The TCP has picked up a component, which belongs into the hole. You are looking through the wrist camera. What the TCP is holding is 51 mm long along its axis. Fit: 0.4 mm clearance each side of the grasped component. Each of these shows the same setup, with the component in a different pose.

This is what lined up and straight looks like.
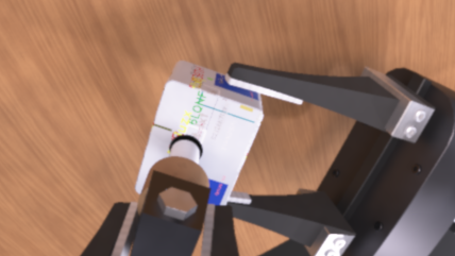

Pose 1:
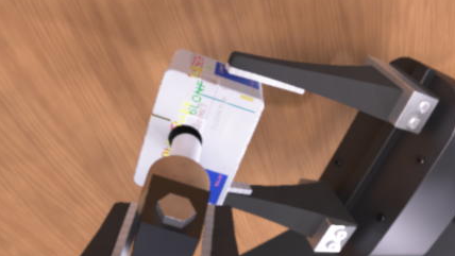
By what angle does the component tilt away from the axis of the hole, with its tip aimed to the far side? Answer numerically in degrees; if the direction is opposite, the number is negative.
-3

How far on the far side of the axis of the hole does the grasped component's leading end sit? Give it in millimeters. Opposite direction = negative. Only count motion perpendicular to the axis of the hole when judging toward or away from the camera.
1.2

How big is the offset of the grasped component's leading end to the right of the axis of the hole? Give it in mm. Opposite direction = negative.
0.9

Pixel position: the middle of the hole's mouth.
[185, 140]

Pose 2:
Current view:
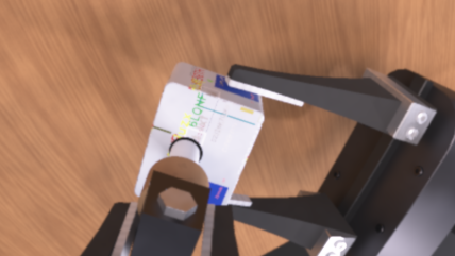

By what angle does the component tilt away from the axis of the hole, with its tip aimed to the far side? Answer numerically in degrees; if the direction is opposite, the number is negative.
0

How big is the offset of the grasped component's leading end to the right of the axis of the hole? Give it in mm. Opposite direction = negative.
-0.1

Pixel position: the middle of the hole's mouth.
[185, 152]

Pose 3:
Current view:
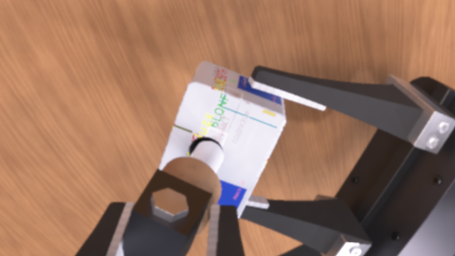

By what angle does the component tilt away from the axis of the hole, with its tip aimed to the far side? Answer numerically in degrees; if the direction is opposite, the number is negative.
-3

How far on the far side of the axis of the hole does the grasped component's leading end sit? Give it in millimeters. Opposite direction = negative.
-0.5

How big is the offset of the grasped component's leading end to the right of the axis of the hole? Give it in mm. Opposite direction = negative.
1.4

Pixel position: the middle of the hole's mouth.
[205, 152]

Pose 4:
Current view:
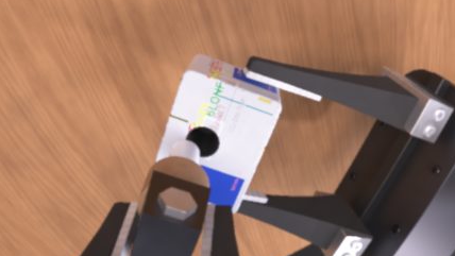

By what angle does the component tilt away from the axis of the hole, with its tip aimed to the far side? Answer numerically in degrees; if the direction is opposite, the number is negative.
-1

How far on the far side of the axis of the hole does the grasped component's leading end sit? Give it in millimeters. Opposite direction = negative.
4.9

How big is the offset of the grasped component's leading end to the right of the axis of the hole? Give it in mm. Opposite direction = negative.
-4.5

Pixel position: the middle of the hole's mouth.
[202, 142]

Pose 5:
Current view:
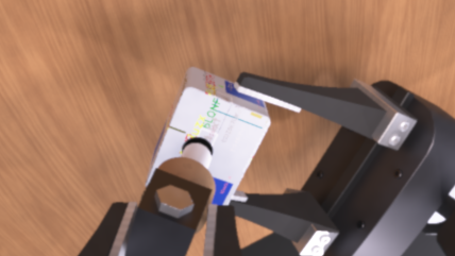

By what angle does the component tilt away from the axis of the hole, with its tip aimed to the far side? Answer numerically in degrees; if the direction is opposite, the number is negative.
2

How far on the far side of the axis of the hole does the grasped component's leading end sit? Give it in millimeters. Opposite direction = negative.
-5.1

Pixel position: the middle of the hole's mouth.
[197, 150]

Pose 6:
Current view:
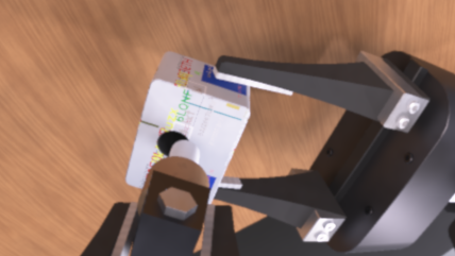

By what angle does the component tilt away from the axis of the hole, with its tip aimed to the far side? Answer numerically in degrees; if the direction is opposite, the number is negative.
7

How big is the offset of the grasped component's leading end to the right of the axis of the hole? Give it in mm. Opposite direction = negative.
4.6

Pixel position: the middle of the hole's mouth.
[173, 144]

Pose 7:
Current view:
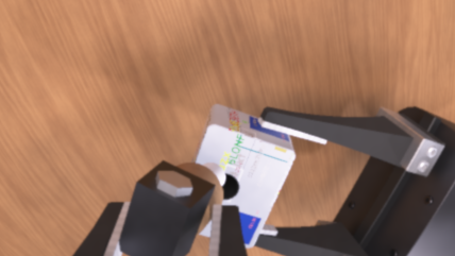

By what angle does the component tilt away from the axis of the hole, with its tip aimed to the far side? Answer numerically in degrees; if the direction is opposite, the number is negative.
10

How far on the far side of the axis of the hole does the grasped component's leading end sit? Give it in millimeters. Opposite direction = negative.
-9.4

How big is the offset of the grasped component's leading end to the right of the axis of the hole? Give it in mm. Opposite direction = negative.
-4.8

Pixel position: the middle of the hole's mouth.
[223, 186]
